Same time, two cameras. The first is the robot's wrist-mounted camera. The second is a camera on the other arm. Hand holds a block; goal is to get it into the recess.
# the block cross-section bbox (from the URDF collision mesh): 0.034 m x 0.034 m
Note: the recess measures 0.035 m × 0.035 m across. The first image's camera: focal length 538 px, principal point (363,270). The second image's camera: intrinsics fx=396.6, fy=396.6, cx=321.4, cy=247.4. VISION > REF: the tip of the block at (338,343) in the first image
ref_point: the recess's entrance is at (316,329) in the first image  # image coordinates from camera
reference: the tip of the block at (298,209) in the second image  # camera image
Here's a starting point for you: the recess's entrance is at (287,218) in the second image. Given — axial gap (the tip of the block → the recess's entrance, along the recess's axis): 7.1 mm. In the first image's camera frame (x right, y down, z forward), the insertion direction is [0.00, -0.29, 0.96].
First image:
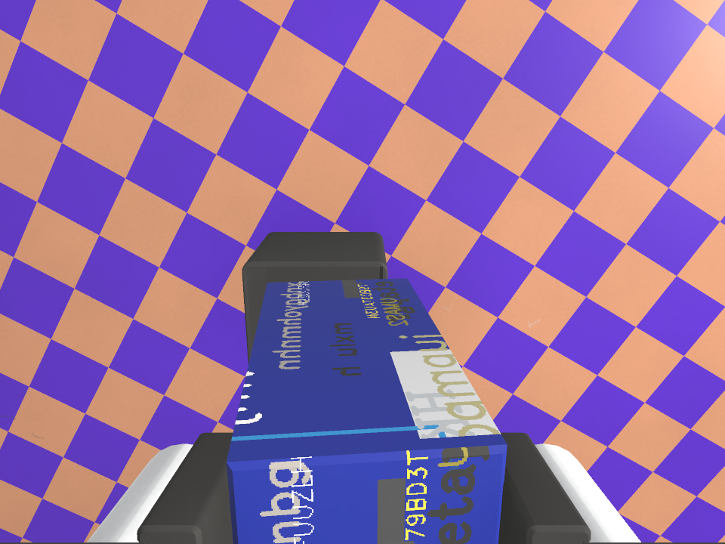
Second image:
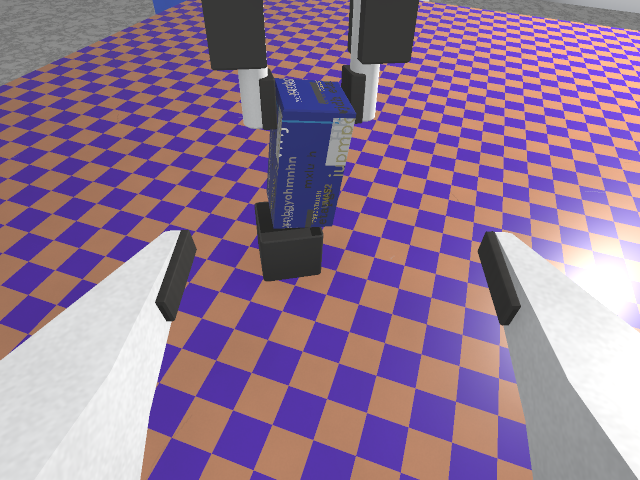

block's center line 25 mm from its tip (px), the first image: (345,392)
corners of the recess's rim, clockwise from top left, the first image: (246,266), (382,266), (381,388), (254,388)
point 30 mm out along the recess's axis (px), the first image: (304,385)
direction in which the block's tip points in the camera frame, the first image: [-0.10, -0.28, 0.95]
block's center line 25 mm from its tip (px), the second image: (302,174)
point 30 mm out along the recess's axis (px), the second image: (286,178)
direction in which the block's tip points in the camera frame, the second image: [-0.14, 0.71, 0.69]
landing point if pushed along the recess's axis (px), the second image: (298,218)
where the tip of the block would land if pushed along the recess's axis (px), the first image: (340,332)

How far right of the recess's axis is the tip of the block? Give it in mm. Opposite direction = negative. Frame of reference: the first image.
6.3

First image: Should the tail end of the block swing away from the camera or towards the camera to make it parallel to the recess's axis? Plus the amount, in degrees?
1° away

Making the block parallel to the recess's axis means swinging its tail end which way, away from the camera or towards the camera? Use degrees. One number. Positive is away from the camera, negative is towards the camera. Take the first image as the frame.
1

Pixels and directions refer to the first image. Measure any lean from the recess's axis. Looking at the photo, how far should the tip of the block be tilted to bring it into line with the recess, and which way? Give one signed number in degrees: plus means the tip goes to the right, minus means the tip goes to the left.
6°

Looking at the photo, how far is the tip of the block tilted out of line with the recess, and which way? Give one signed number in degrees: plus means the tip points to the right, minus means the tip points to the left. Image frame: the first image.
-6°
